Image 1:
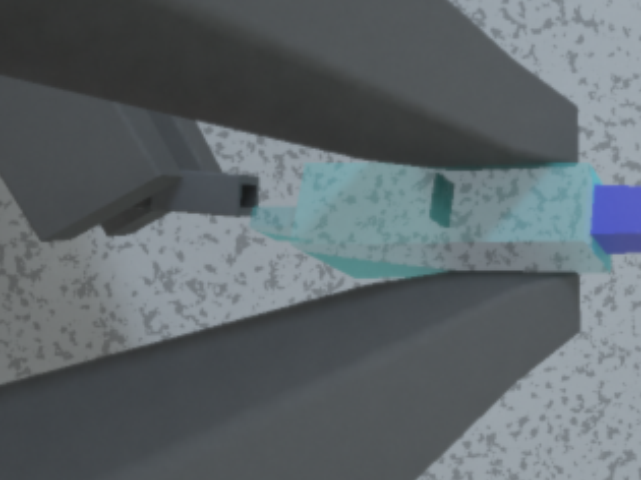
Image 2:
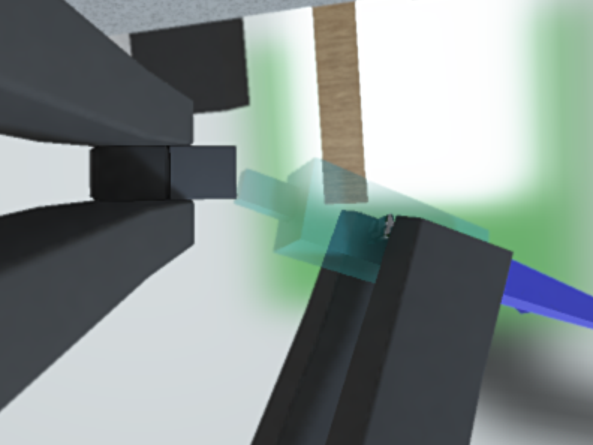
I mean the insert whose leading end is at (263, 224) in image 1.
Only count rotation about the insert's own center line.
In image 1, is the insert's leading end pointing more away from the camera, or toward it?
away
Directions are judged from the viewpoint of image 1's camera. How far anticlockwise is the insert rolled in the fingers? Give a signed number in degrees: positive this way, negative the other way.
-19
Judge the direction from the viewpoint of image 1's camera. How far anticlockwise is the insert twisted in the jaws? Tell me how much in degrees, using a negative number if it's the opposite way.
-19
